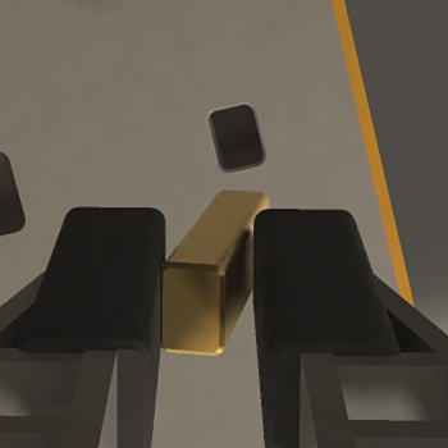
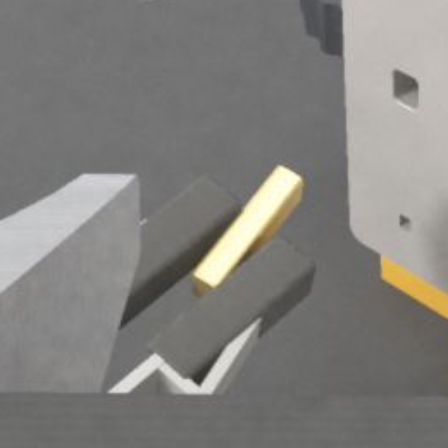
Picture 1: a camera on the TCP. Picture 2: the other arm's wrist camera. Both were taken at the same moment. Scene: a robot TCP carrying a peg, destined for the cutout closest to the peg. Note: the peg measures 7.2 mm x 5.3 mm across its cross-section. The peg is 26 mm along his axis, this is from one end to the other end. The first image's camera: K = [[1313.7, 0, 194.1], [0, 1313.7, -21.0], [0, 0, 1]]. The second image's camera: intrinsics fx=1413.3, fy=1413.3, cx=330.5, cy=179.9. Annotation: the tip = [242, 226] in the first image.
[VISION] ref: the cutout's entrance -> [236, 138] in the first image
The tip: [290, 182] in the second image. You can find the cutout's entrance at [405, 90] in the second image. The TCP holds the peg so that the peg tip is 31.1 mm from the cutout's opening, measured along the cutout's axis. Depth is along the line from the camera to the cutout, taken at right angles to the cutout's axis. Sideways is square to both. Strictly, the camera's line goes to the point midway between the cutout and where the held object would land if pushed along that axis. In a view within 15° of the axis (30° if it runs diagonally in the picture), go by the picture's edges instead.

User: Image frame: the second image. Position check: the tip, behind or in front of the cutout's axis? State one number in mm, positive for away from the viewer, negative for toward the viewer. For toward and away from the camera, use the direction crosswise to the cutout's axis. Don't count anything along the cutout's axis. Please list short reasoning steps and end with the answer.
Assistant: The second image: tip at [290, 182], cutout at [405, 90]
The first image: tip at [242, 226], cutout at [236, 138]
Let g be the gap along the axis, d the offset away from the second image's camera, and s the offset downward in the second image
s ≈ 0.1 mm
In the second image it looks 24.9 mm out along the axis: 0.8 g + 0.6 d = 24.9
In the first image it looks 8.5 mm out along the axis: 0.27 g - 0.85 d - 0.46 s = 8.5
Solving: g = 31.2 mm, d = -0.1 mm
So: -0.1
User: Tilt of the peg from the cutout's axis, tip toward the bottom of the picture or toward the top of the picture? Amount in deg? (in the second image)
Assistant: Up, 12 deg
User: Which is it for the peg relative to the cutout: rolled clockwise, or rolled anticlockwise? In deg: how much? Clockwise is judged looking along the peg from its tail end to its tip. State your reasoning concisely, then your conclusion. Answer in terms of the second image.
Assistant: Across its tip, its midline runs from [277, 174] to [303, 189]
Matched to the cutout, that would run from [277, 176] to [303, 187]
So it's rolled about 14° clockwise
So: Clockwise, 14 deg
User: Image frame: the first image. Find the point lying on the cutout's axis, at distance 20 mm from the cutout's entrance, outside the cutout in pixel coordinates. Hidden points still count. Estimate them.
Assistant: [240, 190]
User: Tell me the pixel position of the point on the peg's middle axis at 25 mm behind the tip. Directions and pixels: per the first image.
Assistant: [192, 307]
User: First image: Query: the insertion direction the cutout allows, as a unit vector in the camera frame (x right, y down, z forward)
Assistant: [0.01, -0.15, 0.99]
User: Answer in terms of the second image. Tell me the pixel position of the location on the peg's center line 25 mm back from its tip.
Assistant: [206, 287]
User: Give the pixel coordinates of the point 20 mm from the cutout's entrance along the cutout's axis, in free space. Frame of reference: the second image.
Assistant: [332, 147]
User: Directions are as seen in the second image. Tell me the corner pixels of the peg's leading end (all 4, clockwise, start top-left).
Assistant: [278, 162], [305, 177], [301, 200], [276, 186]
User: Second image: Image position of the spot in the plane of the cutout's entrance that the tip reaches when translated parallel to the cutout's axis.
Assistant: [406, 90]
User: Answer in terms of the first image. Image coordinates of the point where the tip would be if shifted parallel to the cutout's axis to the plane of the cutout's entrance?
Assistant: [235, 138]
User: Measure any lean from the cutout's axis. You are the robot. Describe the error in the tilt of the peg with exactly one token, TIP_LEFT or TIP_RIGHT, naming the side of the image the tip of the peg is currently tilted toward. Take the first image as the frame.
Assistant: TIP_RIGHT
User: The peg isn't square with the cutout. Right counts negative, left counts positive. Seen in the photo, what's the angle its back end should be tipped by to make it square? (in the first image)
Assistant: -10°
